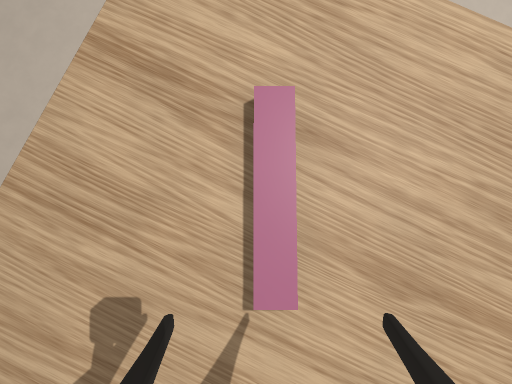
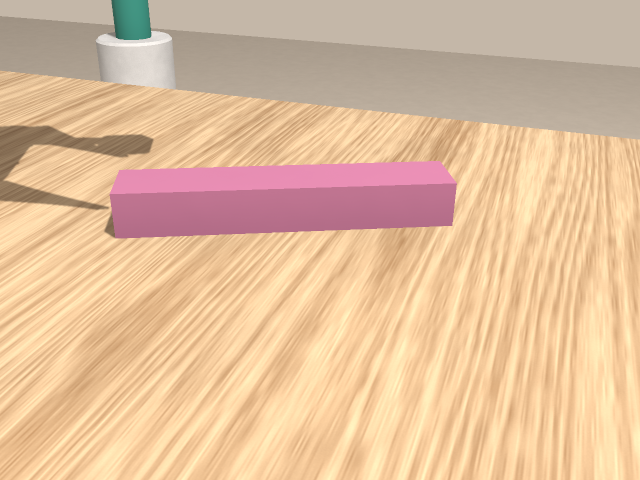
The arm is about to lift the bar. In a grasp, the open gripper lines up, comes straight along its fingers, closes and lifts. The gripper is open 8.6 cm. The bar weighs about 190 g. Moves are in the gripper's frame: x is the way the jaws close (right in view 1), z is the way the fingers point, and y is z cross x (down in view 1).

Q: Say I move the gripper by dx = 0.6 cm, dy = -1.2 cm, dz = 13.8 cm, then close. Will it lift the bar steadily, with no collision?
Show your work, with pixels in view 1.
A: Open fingertips: [223, 200] and [324, 200]
Their height above the table: 3.9 cm
Way in: clear.
Between the pads: nothing. They close 1.1 cm short of it.
Answer: No
